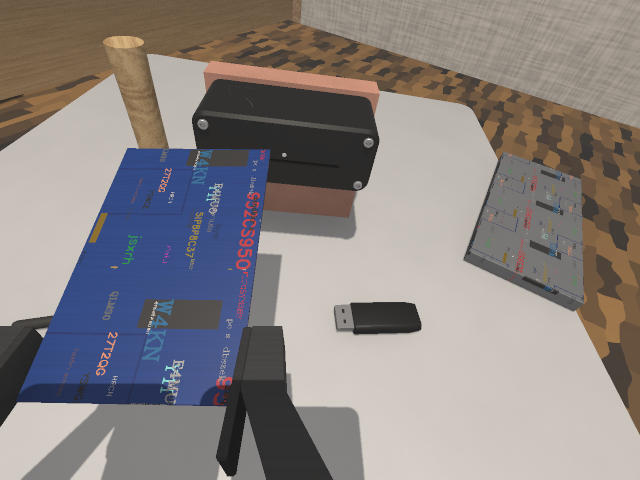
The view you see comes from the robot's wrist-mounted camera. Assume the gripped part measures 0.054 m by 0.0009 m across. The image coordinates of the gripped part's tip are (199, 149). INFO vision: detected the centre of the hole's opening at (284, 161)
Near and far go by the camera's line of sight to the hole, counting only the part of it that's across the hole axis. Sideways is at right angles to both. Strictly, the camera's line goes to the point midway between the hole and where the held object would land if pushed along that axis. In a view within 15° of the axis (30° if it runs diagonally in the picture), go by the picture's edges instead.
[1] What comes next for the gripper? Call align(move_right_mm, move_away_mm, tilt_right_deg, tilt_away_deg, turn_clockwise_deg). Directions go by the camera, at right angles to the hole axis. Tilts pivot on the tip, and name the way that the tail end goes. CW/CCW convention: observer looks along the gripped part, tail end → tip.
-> align(34.8, 11.1, -4, -12, 7)
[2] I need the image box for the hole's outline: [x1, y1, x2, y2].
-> [227, 153, 338, 168]
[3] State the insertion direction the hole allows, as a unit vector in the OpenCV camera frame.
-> [0.01, -0.73, 0.68]
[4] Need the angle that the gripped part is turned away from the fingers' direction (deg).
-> 20°
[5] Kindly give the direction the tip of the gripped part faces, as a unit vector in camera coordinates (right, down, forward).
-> [0.02, -0.86, 0.50]
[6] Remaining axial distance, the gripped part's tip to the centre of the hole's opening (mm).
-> 28 mm
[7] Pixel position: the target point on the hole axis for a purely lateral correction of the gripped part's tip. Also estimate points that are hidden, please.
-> (278, 198)
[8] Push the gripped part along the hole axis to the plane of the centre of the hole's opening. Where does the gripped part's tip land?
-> (215, 114)
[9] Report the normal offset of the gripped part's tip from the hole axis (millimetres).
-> 36 mm
